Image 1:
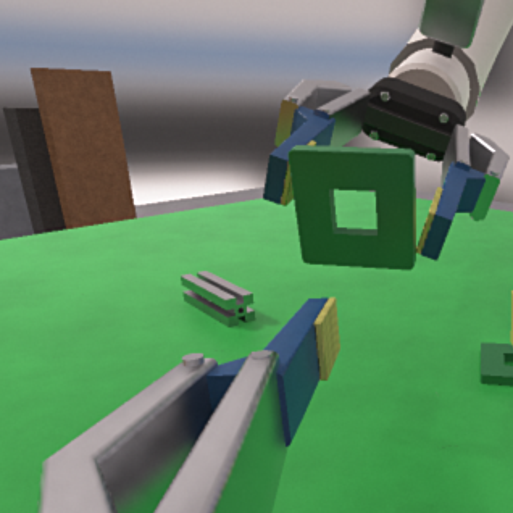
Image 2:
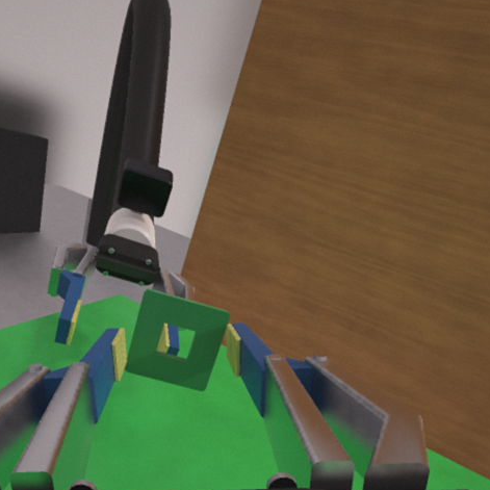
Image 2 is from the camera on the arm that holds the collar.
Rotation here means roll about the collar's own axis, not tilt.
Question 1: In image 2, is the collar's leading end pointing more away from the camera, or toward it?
away
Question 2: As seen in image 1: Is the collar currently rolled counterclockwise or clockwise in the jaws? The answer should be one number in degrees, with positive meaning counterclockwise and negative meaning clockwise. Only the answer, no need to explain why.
18.1
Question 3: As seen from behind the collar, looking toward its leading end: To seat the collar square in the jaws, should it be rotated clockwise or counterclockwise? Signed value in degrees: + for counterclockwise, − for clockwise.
18.1
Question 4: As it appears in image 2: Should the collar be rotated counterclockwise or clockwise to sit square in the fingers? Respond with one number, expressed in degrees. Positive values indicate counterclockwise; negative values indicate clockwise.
18.1
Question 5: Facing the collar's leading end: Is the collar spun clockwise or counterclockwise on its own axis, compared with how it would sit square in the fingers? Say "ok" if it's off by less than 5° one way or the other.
counterclockwise
